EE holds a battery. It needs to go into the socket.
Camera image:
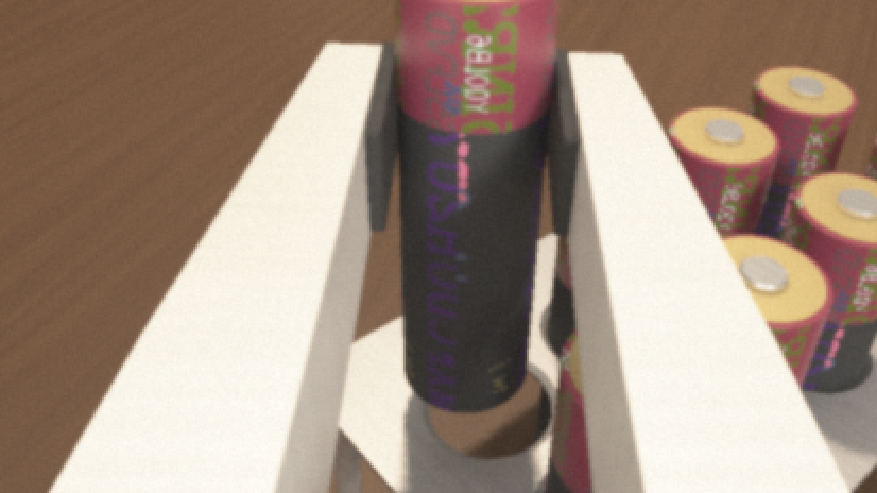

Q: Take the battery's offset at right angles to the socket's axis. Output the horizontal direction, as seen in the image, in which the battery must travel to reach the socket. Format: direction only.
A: right

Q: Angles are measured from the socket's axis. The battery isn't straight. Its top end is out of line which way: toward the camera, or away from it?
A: away

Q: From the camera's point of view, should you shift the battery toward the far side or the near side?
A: The near side

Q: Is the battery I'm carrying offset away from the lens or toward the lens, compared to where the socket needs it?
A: It's offset away from the lens.
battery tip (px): (465, 366)
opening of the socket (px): (491, 402)
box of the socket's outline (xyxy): [428, 356, 552, 455]
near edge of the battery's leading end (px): (462, 414)
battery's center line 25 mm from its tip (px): (469, 251)
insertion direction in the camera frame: [-0.06, 0.81, 0.58]
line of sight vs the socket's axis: 40°
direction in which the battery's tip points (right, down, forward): [-0.06, 0.83, 0.56]
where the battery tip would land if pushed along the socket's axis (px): (464, 397)
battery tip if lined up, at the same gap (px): (492, 371)
